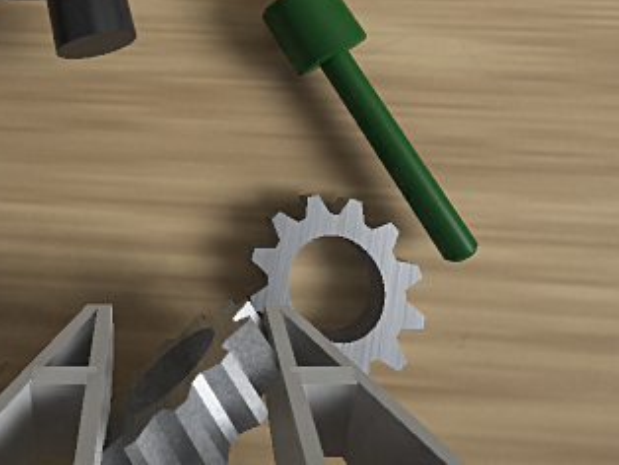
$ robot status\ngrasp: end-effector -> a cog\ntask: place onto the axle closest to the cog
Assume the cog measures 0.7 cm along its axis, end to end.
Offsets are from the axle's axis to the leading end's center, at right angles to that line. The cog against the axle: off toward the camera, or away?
away

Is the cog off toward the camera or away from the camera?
away from the camera

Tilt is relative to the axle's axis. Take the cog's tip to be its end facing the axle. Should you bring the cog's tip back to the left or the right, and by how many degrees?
The right, 21°

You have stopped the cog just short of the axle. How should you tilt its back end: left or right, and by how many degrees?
Left, 21°

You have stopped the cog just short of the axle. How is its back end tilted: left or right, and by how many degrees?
Right, 21°
